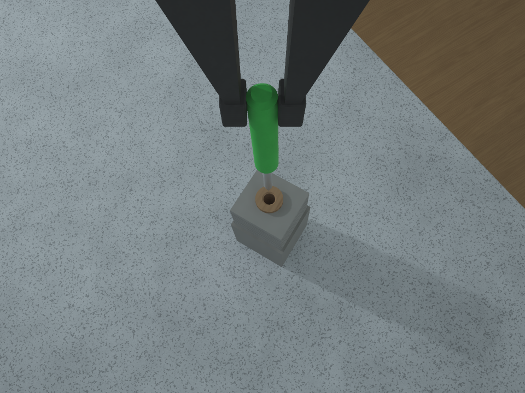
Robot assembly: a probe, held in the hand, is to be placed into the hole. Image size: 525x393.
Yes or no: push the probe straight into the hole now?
No. Move the probe 1.8 mm nearer to the camera. Then push it straight in.
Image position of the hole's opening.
(269, 198)
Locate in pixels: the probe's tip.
(268, 190)
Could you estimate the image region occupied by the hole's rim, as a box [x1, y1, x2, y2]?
[263, 193, 275, 204]
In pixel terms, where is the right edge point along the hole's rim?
(275, 198)
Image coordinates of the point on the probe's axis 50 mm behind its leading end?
(265, 149)
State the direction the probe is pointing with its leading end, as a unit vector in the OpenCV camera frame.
[0.04, 0.35, 0.93]
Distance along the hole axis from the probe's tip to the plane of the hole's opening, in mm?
9.0 mm
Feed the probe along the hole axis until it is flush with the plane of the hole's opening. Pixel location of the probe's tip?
(269, 195)
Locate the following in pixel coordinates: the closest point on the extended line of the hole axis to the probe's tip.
(268, 193)
